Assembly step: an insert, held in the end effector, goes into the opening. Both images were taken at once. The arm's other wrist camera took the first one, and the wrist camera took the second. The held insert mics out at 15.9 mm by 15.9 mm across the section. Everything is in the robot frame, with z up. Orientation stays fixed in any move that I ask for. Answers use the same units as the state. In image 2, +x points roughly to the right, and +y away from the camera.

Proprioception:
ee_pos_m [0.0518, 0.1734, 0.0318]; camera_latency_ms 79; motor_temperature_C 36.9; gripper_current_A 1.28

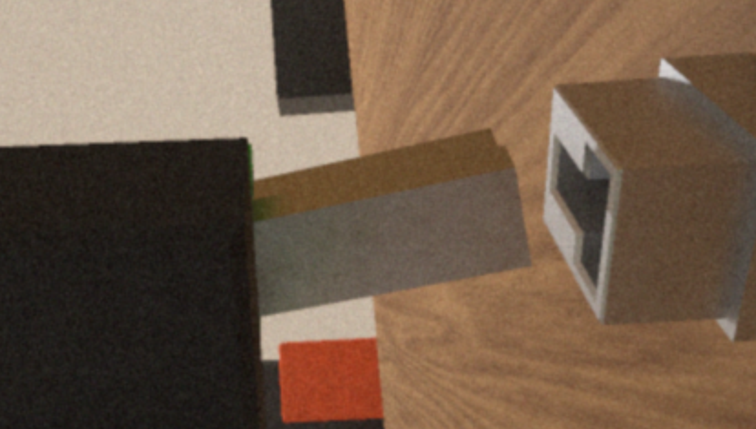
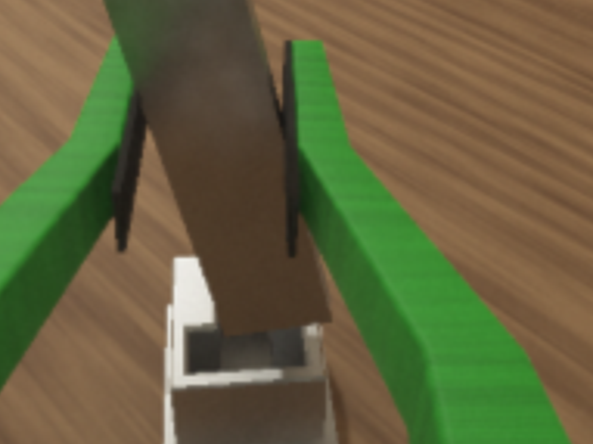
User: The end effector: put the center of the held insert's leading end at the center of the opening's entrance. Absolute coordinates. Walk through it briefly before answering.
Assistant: Now at [0.0518, 0.1734, 0.0318]
Move by [-0.0052, 0.0024, -0.0099]
x: 0.0518 - 0.0052 = 0.0466
y: 0.1734 + 0.0024 = 0.1758
z: 0.0318 - 0.0099 = 0.0219
Answer: [0.0466, 0.1758, 0.0219]

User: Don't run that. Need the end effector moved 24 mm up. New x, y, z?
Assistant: [0.0518, 0.1734, 0.0558]
